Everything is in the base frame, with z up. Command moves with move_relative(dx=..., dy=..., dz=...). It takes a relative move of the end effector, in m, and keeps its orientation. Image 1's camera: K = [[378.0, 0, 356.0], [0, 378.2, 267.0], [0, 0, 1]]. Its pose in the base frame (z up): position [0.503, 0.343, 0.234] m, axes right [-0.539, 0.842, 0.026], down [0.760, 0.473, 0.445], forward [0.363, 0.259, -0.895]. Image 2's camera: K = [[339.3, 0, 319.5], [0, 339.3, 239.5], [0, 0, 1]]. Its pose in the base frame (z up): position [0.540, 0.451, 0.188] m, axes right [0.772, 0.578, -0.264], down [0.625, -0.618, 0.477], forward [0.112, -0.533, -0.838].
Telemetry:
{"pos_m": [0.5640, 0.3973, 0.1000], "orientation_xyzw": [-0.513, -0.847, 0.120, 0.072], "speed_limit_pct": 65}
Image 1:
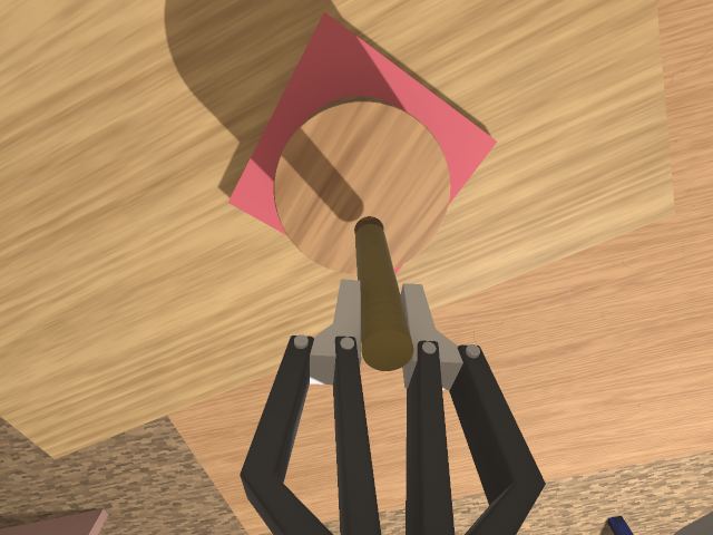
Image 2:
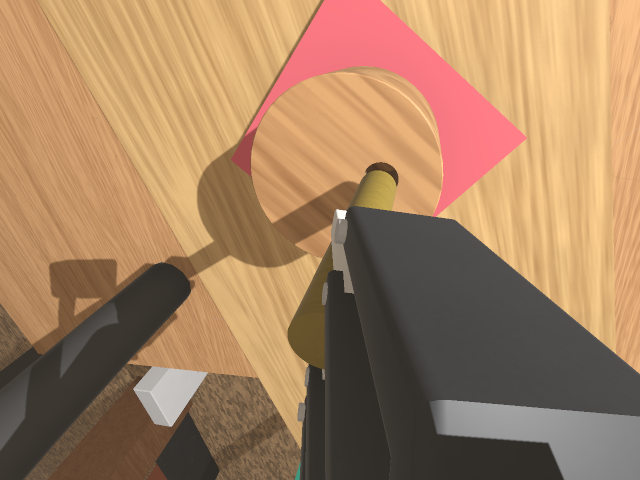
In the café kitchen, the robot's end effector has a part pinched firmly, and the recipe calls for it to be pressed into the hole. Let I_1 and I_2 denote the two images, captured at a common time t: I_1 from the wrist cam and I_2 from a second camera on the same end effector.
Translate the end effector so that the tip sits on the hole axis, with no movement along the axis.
move_relative(dx=-0.0001, dy=0.0000, dz=0.0000)
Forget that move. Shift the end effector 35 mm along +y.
move_relative(dx=0.0000, dy=0.0350, dz=0.0000)
